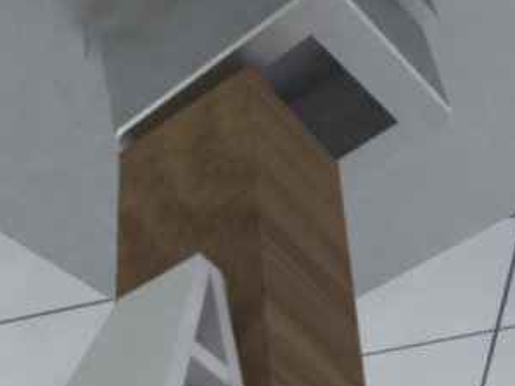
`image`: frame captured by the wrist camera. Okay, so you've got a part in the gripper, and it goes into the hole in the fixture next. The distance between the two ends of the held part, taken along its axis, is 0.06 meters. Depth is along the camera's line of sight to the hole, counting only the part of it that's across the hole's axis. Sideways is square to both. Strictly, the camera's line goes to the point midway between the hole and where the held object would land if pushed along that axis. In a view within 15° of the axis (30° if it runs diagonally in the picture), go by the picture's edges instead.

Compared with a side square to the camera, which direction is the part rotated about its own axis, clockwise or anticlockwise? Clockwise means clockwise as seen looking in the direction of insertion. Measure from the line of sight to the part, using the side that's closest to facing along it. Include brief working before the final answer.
Across its leading end, its midline runs from [173, 186] to [286, 114]
Square to the camera, that would run from [159, 159] to [298, 143]
So it's rolled about 33° anticlockwise
Answer: anticlockwise

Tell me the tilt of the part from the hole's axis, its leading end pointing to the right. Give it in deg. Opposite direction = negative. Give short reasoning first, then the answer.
Leading end at [227, 151]
20 mm back along its center line: [234, 276]
If it were straight, that would be at [257, 285]
The difference has a component of 19.8 px to the left
At about 9.35 px/mm, that's 19.8 / 9.35 = 2.1 mm
Its tail end leans asin(2.1 / 20) = 6° that way, so its leading end points to the right
Answer: 6

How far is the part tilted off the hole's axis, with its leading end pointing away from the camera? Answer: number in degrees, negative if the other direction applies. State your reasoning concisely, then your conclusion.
Leading end at [227, 151]
20 mm back along its center line: [234, 276]
If it were straight, that would be at [257, 285]
The difference has a component of 13.4 px nearer to the camera
At about 5.36 px/mm, that's 13.4 / 5.36 = 2.5 mm
Its tail end leans asin(2.5 / 20) = 7° that way, so its leading end points further from the camera
Answer: 7

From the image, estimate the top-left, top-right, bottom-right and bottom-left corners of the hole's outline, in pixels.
[167, 136], [311, 34], [398, 122], [260, 209]

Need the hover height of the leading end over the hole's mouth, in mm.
1.8

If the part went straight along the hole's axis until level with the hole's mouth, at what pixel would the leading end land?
[225, 140]

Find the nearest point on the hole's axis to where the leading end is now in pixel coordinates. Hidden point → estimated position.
[286, 141]
